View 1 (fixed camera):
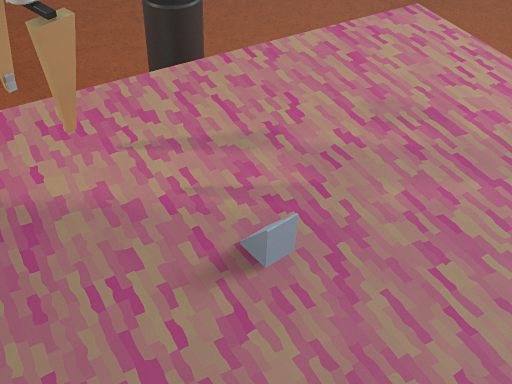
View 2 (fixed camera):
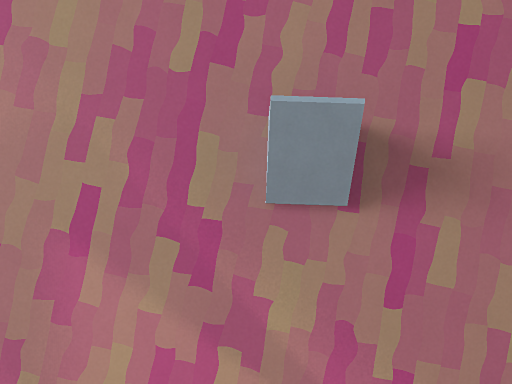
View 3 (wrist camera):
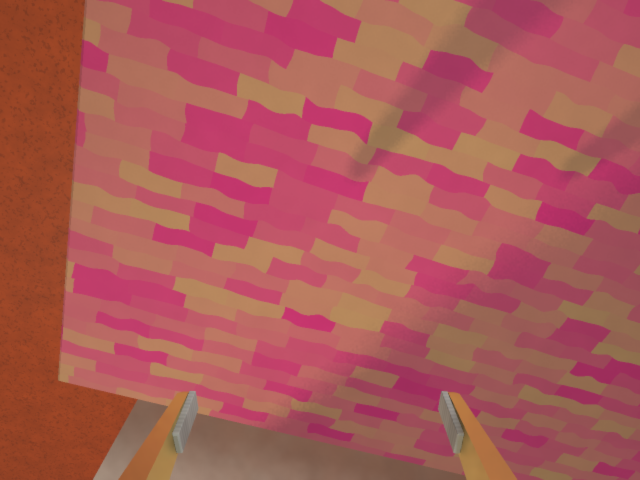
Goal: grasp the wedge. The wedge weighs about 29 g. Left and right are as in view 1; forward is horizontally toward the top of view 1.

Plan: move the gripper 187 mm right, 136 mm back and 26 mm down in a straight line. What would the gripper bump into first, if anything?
Nothing
